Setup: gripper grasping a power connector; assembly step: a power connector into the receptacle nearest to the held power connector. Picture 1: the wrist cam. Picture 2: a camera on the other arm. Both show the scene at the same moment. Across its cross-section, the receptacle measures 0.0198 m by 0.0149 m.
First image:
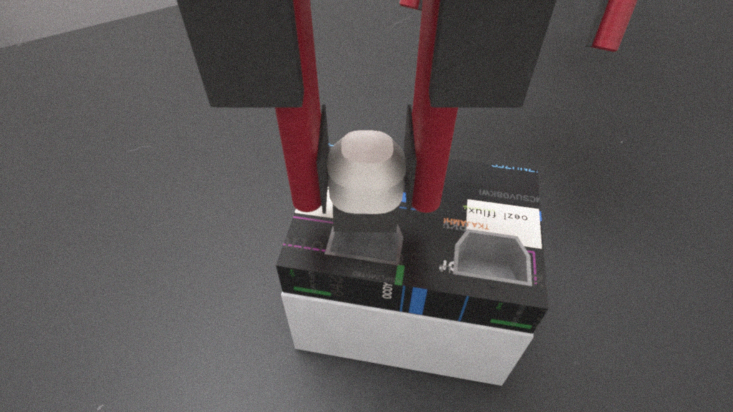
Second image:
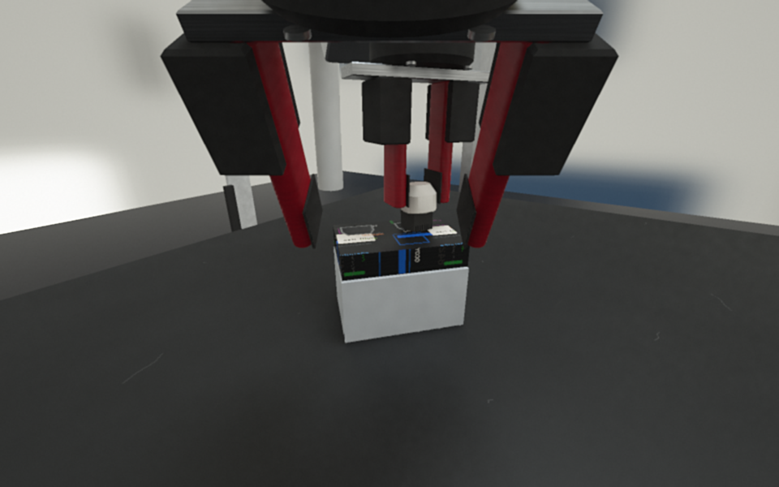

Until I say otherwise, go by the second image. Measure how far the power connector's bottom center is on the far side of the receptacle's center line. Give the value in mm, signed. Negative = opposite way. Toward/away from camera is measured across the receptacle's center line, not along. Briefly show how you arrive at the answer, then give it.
The second image: bottom at (418, 227), receptacle at (412, 225)
The first image: bottom at (365, 214), receptacle at (366, 236)
Let g be the gap along the axis, d the offset away from the second image's camera, and s the offset to the right in the second image
s ≈ 4.2 mm
In the second image it looks -1.1 mm out along the axis: 0.95 g + 0.32 d = -1.1
In the first image it looks 7.0 mm out along the axis: 0.59 g - 0.71 d + 0.38 s = 7.0
Solving: g = 1.1 mm, d = -6.7 mm
=> -6.7

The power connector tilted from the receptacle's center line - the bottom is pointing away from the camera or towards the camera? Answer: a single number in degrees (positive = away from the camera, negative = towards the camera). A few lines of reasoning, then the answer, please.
If it were straight, the power connector would be seen about 71° from end-on
It's seen about 72° from end-on
Its top leans 72 - 71 = 1° away from the camera, so its bottom points towards the camera
=> -1

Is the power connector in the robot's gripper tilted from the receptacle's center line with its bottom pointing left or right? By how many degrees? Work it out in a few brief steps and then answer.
Bottom at (418, 227)
20 mm back along its center line: (418, 198)
If it were straight, that would be at (419, 198)
The difference has a component of 0.8 px left
At about 1.55 px/mm, that's 0.8 / 1.55 = 0.5 mm
Its top leans asin(0.5 / 20) = 1° that way, so its bottom points right
=> Right, 1 degree

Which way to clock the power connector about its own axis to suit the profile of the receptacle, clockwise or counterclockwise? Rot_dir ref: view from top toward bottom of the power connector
Clockwise

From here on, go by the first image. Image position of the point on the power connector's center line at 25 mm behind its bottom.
(366, 158)

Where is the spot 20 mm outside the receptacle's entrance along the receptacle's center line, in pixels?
(367, 192)

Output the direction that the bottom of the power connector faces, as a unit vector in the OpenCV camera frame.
[-0.02, 0.62, 0.78]

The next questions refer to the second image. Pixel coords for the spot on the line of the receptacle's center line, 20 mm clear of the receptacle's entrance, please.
(412, 197)

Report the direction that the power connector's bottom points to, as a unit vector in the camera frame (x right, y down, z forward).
[0.03, 0.93, 0.36]

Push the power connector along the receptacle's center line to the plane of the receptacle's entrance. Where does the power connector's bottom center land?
(418, 229)

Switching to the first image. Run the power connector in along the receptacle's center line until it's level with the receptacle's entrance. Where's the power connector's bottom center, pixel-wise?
(365, 216)
